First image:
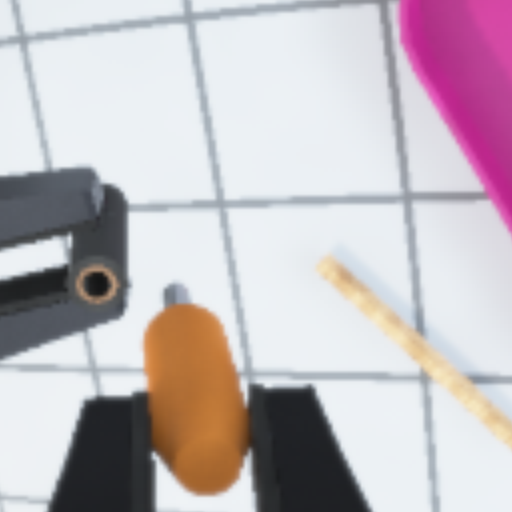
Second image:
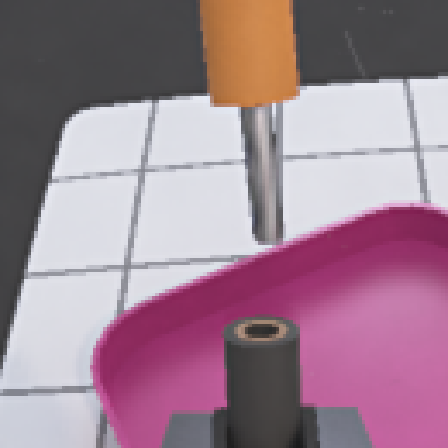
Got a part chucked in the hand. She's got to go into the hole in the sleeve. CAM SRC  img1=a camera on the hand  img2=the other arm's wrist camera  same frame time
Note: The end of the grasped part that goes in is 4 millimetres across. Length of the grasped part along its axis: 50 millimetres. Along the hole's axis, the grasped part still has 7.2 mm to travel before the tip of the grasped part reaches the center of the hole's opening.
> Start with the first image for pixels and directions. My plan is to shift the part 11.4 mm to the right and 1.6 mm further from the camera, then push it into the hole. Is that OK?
Not yet. That move goes the wrong way. Swing the part's back end 4 degrees further from the camera, pivoting on its tip. Move the part 11.4 mm to the left and 1.6 mm further from the camera. Then slide it straight in.
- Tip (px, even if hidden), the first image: (175, 293)
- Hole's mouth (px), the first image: (96, 284)
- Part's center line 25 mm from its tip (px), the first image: (189, 365)
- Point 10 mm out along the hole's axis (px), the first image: (94, 313)
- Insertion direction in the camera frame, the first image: [-0.06, -0.44, 0.90]
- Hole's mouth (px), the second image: (261, 330)
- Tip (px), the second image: (269, 241)
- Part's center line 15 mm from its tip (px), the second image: (257, 124)
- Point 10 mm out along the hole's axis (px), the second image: (258, 250)
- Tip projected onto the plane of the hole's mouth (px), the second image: (270, 294)
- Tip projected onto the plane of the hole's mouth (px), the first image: (173, 273)
